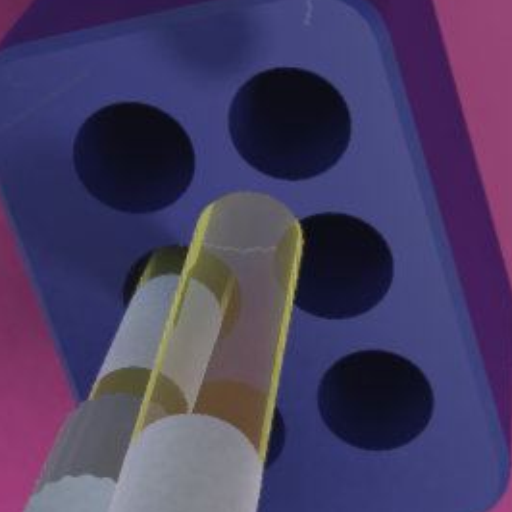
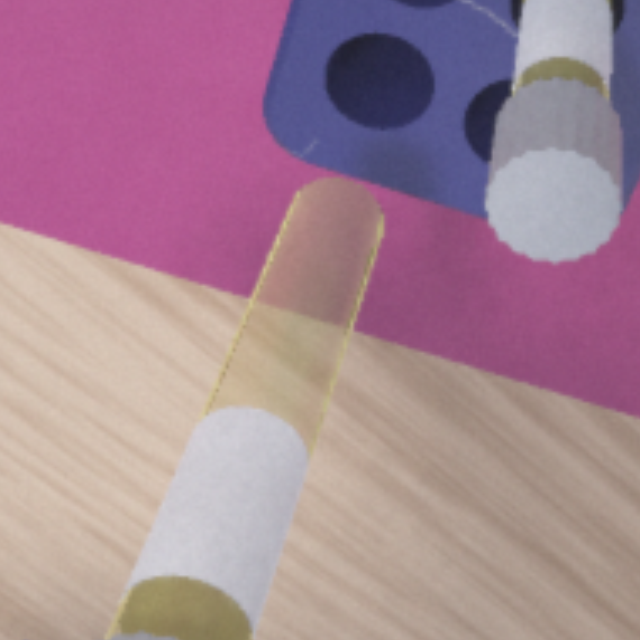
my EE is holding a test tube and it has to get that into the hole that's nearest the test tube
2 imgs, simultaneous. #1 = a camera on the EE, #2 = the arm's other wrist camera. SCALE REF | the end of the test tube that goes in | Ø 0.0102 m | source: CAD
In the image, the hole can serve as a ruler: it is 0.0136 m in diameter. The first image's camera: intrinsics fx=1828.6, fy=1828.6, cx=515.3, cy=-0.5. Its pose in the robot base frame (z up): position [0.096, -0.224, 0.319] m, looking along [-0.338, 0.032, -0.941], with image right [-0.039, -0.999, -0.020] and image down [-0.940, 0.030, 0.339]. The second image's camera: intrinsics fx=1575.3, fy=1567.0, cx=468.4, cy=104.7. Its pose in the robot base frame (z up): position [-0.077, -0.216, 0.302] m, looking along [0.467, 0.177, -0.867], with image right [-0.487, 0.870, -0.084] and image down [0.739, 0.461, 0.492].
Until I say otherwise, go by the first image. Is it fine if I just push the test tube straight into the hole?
No. Swing the test tube's rear end 2.5 degrees left, pivoting on its tip. Then guide it straight in.
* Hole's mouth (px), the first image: [289, 124]
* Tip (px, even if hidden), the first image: [249, 235]
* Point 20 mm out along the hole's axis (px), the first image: [262, 205]
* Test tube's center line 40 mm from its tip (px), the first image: [190, 482]
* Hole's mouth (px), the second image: [379, 82]
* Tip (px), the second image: [338, 214]
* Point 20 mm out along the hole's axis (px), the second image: [355, 167]
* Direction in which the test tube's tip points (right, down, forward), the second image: [0.12, -0.47, 0.87]
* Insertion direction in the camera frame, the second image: [0.08, -0.49, 0.87]
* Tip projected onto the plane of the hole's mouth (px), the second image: [374, 87]
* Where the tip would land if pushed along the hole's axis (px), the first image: [290, 116]
